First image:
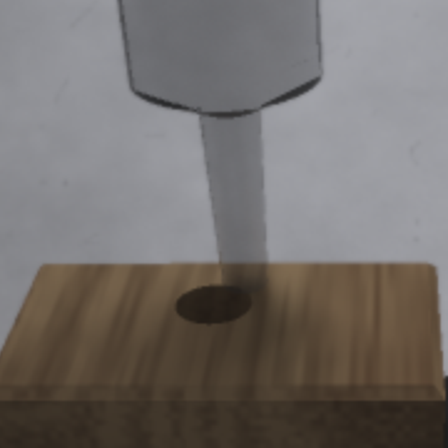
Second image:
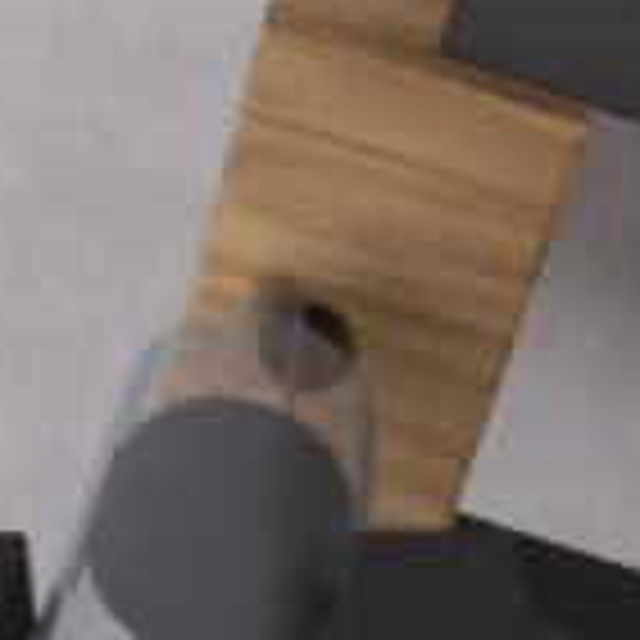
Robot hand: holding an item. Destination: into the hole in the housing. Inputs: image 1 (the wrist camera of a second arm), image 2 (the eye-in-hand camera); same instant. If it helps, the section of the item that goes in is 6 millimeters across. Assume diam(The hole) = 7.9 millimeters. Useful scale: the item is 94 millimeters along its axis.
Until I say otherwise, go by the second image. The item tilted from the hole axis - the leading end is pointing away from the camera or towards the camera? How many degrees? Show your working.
If it were straight, the item would be seen about 23° from end-on
It's seen about 24° from end-on
Its back end leans 24 - 23 = 1° away from the camera, so its leading end points towards the camera
Answer: towards, 1 degree
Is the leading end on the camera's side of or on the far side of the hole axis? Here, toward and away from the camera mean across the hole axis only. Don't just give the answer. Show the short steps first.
The second image: leading end at (274, 304), hole at (306, 347)
The first image: leading end at (245, 282), hole at (213, 304)
Let g be the gap along the axis, d the offset away from the second image's camera, and s the offset to the right in the second image
s ≈ -3.0 mm
In the second image it looks -2.8 mm out along the axis: 0.41 g + 0.91 d + 0.02 s = -2.8
In the first image it looks 2.0 mm out along the axis: 0.86 g + 0.03 d - 0.5 s = 2.0
Solving: g = 0.7 mm, d = -3.3 mm
Answer: camera's side
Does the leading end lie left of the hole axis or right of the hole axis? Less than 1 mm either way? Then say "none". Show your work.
Leading end at (274, 304), hole at (306, 347)
Gap along the axis ≈ 0.7 mm
Pushed straight in, it lands at (275, 301)
Its miss has a component of 38.1 px left
Scale that way ≈ 12.87 px/mm
Offset = 38.1 / 12.87 = 3.0 mm
Answer: left
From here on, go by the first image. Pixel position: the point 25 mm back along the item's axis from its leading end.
(223, 46)
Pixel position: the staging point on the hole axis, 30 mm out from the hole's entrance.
(185, 12)
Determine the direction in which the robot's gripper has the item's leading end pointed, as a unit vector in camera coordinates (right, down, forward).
[0.02, 0.81, 0.58]
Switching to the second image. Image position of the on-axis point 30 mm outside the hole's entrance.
(277, 527)
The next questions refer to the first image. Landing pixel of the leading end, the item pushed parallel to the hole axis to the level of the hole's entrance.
(246, 288)
